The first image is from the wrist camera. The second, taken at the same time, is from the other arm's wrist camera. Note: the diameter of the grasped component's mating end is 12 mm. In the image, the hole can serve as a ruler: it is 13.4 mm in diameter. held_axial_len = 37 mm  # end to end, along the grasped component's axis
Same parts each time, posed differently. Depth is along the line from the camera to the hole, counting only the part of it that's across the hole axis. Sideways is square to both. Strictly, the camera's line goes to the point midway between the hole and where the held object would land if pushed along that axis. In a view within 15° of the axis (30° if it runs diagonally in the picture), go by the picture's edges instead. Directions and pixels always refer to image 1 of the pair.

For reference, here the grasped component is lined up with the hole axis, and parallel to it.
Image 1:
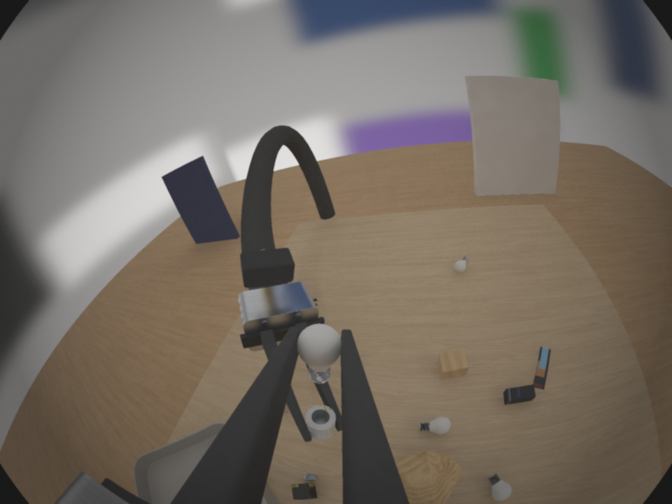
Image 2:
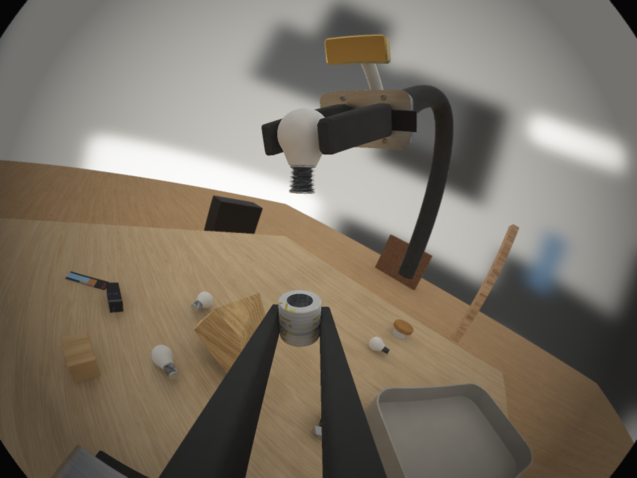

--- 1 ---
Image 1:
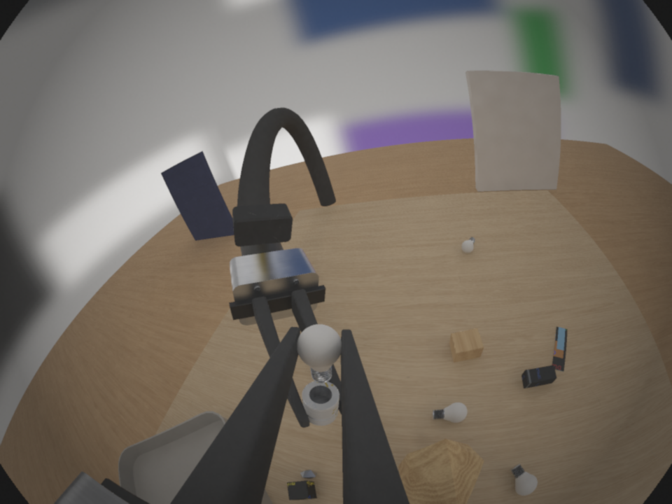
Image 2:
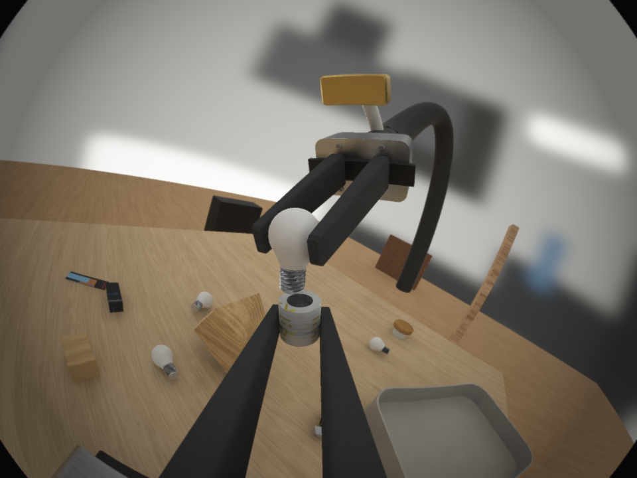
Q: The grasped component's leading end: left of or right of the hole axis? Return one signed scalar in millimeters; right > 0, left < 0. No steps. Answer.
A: 1

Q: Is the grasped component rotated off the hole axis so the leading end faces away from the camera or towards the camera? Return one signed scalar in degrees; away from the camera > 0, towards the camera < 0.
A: 1

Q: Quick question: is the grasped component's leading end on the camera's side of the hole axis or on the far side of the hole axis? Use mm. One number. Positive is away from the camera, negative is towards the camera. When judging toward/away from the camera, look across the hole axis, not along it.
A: 7
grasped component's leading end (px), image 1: (321, 375)
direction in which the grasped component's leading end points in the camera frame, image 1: [0.00, 0.90, 0.44]

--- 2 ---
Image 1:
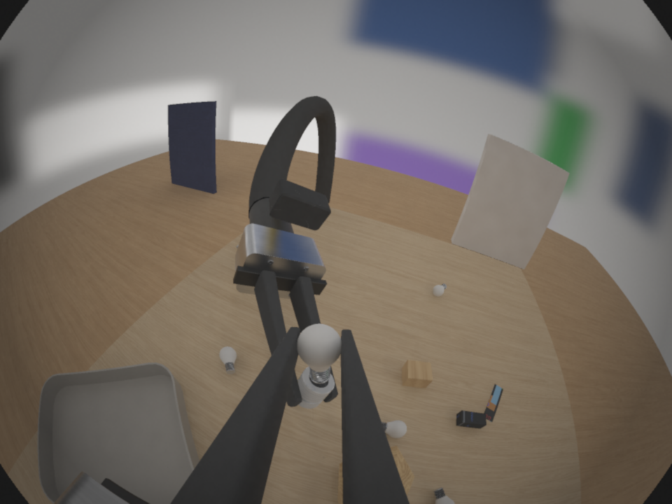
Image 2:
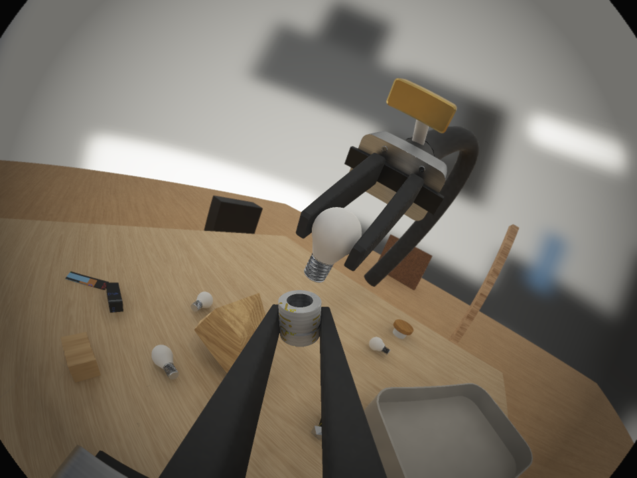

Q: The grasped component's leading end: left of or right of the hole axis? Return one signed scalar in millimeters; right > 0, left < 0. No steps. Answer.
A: -1

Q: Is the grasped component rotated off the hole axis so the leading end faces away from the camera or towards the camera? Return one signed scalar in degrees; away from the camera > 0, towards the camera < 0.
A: 11

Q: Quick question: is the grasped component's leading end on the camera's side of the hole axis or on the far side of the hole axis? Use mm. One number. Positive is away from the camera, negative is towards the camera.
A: -8
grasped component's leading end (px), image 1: (319, 375)
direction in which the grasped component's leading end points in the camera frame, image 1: [-0.04, 0.91, 0.42]

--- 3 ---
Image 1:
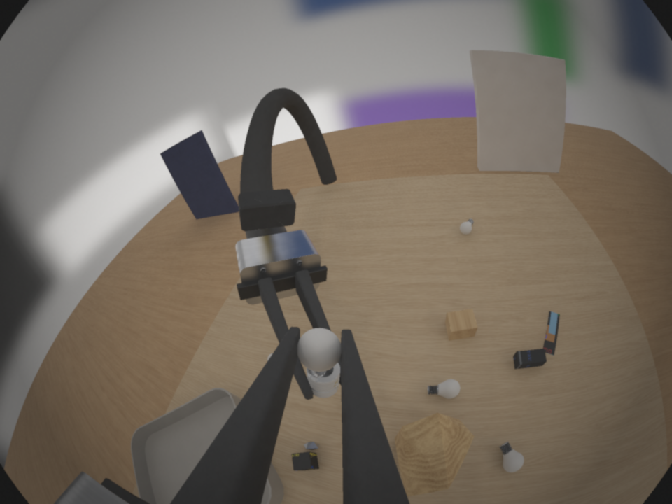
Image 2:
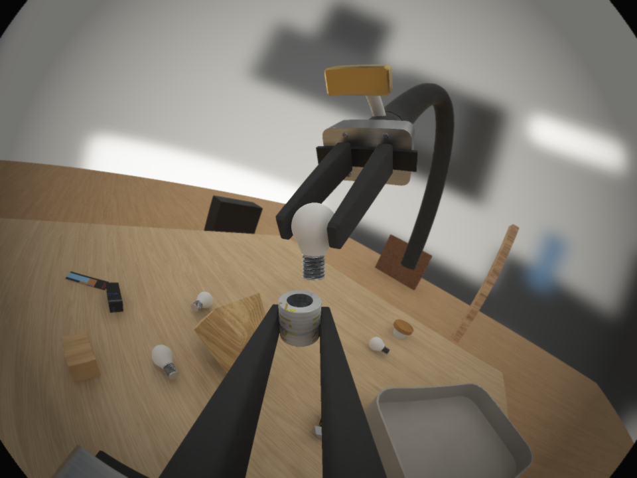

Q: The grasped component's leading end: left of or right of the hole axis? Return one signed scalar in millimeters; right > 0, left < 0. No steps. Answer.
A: -4

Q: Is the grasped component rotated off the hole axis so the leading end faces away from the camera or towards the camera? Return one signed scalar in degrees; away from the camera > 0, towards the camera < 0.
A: 10

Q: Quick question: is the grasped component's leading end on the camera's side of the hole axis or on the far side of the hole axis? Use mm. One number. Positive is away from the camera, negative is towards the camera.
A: -7
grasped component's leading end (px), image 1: (316, 369)
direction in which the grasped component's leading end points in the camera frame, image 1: [-0.12, 0.76, 0.64]

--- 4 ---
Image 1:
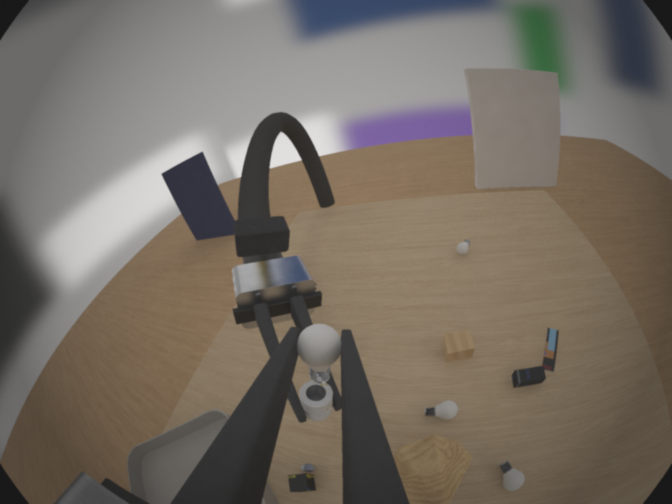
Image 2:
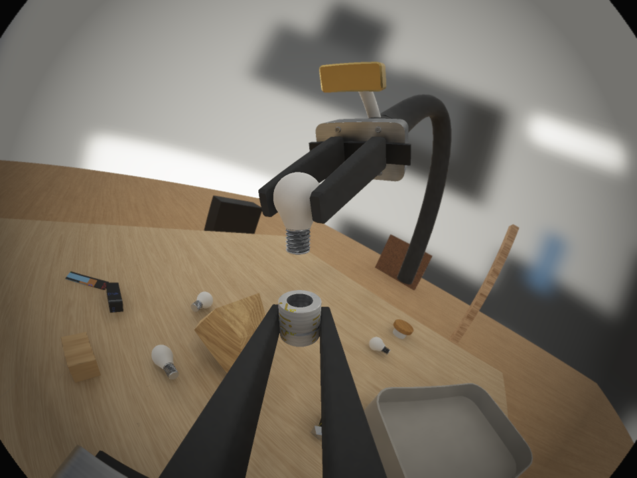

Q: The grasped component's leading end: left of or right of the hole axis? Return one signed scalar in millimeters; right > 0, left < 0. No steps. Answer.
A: 3

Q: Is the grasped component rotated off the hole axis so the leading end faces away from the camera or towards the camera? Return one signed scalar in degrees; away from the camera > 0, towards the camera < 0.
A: -1

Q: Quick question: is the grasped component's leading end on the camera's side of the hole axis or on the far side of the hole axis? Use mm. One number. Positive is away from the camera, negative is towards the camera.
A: -4
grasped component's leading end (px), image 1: (319, 375)
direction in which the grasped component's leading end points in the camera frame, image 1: [-0.04, 0.91, 0.42]

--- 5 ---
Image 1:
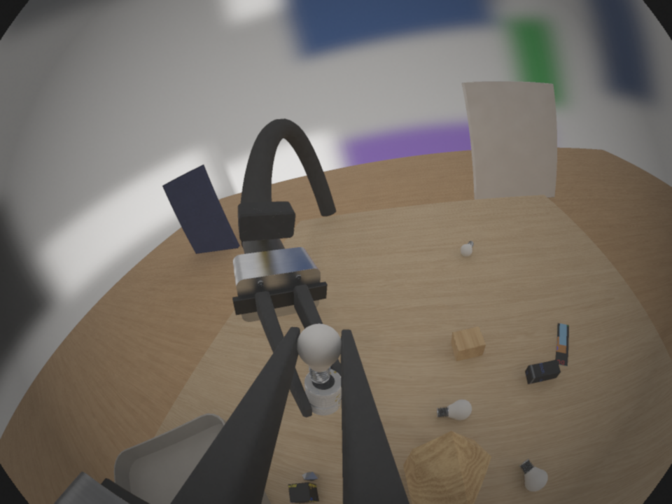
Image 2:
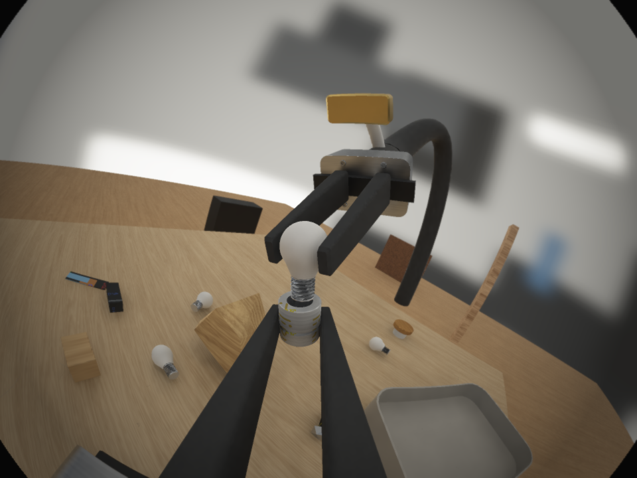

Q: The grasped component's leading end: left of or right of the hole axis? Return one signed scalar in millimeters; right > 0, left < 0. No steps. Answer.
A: -2

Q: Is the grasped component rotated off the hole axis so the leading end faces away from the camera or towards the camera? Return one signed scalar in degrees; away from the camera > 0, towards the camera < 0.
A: 3

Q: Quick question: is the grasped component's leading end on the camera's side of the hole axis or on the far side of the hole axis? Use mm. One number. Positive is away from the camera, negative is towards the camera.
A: 1
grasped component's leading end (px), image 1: (319, 375)
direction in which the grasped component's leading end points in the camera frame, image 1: [-0.04, 0.91, 0.42]
